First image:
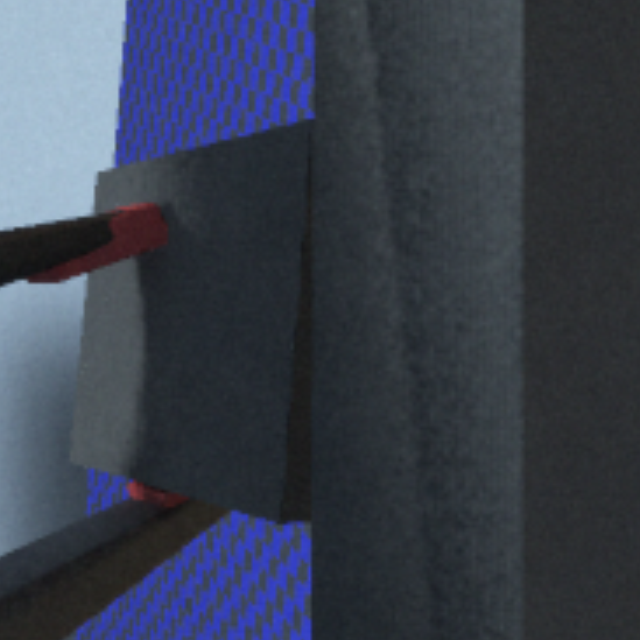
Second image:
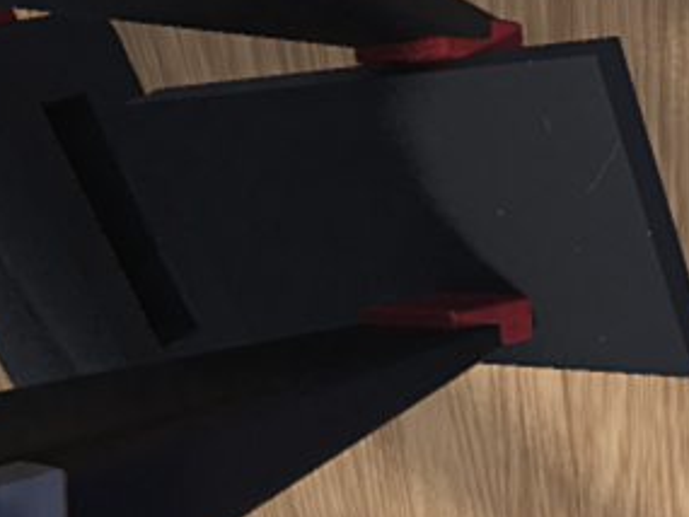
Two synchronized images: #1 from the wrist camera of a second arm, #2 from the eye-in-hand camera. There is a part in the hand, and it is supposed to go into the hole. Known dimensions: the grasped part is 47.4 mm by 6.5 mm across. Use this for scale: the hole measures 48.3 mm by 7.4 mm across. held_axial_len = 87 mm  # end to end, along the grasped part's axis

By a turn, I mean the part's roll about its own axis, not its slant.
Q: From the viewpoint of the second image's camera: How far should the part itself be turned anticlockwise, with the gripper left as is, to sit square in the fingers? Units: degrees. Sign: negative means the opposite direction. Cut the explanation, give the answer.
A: -27
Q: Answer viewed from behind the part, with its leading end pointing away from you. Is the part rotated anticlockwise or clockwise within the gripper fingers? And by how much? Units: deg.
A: Anticlockwise, 27°
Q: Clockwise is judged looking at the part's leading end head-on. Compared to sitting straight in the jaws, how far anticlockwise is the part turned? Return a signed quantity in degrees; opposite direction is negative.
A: -27
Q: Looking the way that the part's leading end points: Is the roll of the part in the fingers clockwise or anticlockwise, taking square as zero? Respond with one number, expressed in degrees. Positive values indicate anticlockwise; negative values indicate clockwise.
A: 27
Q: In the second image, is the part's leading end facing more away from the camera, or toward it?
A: Away
